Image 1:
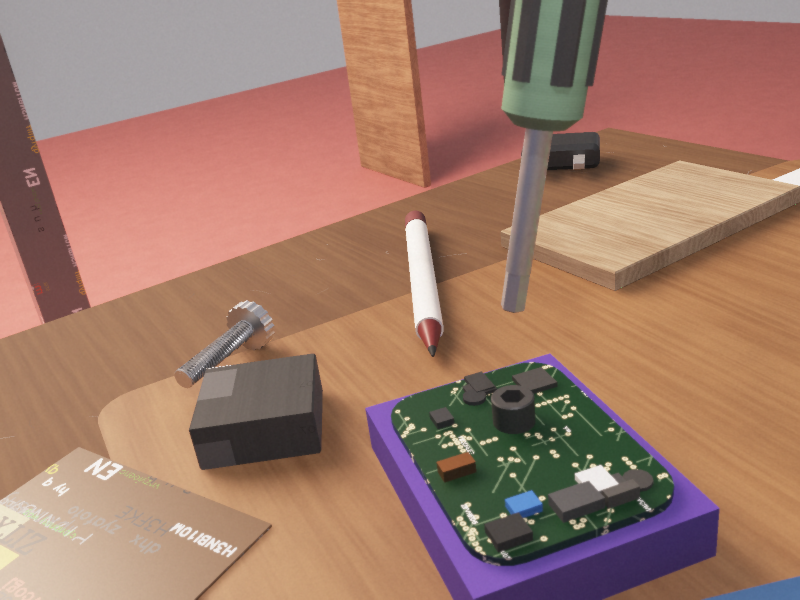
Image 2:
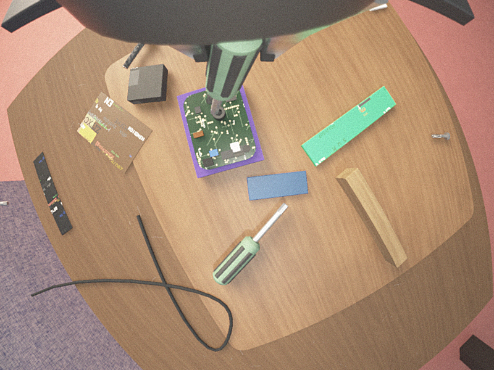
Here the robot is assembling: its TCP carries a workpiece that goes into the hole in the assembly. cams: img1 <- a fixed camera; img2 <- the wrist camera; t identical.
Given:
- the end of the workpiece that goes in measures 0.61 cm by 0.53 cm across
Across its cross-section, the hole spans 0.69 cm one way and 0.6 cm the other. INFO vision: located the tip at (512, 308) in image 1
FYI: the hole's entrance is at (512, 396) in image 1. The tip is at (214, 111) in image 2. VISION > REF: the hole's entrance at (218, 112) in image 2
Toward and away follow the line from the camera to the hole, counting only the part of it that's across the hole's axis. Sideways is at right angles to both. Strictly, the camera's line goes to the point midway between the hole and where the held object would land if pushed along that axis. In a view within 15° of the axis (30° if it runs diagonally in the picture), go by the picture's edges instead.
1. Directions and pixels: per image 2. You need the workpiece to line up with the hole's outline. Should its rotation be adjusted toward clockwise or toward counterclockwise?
It should be adjusted toward counterclockwise.
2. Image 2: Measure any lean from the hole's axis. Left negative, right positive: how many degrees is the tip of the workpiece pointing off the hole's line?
-12°
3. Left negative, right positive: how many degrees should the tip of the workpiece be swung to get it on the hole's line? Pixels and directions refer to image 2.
12°
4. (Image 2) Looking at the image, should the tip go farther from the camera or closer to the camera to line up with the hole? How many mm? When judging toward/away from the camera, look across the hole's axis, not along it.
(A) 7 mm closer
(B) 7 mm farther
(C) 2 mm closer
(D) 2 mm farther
B
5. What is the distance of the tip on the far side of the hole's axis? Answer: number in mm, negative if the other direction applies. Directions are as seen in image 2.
-7
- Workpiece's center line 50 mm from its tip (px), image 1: (543, 103)
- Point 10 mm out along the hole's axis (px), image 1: (510, 364)
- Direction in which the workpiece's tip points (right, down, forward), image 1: [-0.08, 0.92, 0.39]
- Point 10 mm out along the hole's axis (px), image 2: (217, 109)
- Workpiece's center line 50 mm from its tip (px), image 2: (222, 84)
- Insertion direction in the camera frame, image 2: [-0.01, -0.05, 1.00]
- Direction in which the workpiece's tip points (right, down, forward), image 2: [-0.22, 0.01, 0.98]
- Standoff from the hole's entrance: 31 mm
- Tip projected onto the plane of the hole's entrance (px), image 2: (218, 120)
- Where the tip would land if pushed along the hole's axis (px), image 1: (519, 411)
